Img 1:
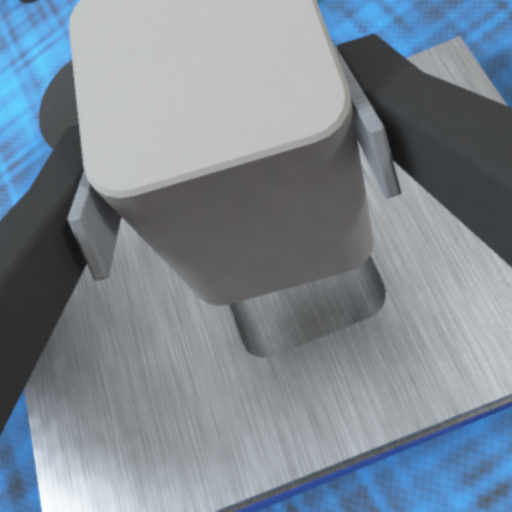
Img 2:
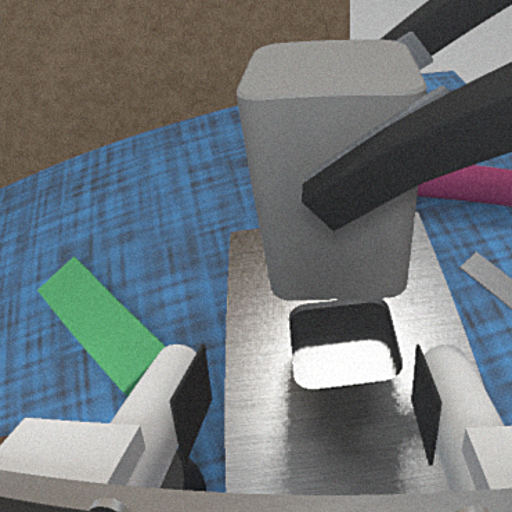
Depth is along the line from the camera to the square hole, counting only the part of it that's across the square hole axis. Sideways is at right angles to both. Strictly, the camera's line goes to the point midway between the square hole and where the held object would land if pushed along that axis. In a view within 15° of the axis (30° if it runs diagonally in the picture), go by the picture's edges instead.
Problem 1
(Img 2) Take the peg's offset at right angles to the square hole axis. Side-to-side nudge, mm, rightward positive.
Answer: 1.0 mm

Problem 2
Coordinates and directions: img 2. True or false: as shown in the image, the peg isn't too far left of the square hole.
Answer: False

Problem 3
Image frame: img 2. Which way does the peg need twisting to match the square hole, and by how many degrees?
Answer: Counterclockwise, 7°
